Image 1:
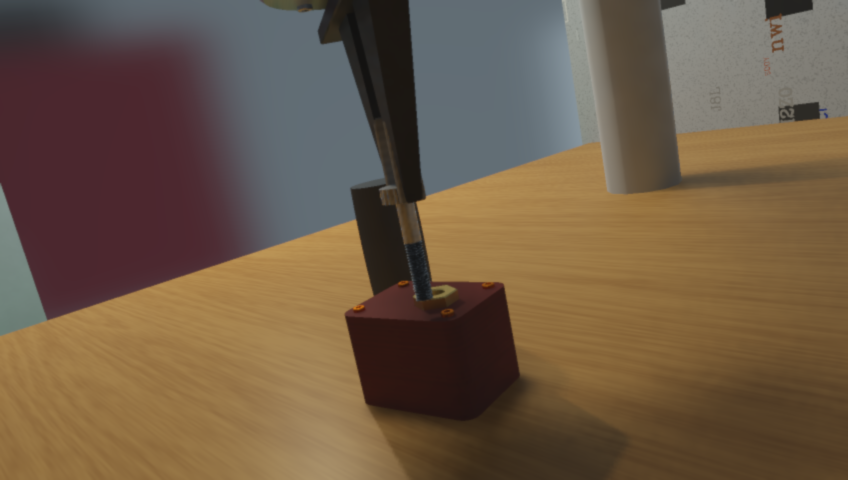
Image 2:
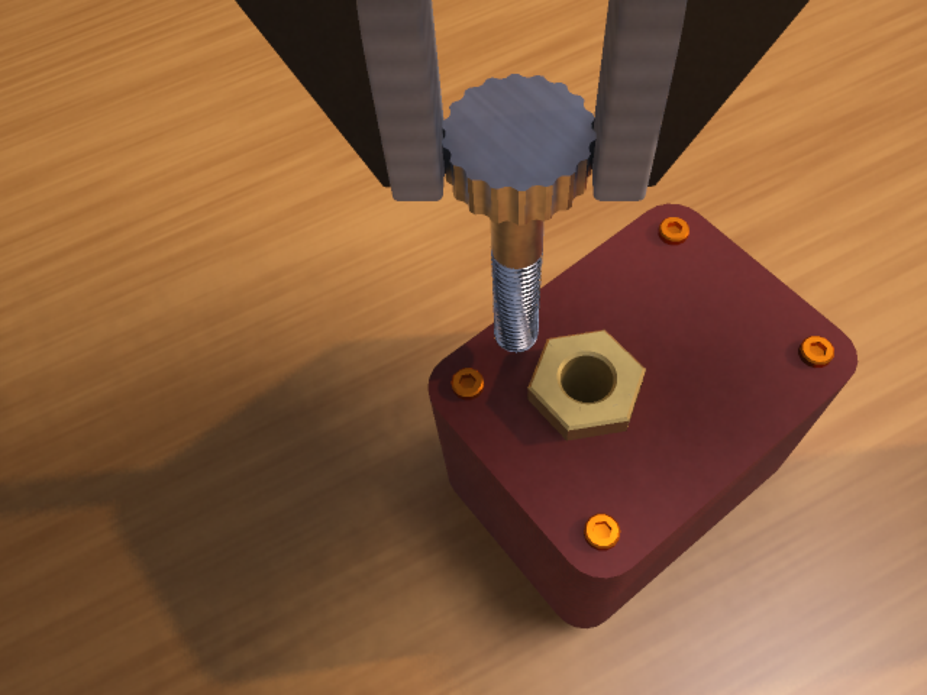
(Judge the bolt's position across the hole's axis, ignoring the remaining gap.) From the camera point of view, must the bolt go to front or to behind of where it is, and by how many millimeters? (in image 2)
To front, 5.0 mm

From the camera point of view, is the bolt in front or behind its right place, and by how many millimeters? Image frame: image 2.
Behind, 5.0 mm

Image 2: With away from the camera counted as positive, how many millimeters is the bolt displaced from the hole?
5.0 mm

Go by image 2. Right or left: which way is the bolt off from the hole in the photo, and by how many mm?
Left, 9.7 mm

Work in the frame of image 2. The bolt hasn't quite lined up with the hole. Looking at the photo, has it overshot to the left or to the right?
It has overshot to the left.

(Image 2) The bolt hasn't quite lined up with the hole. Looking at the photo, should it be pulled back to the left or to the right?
It should be pulled back to the right.
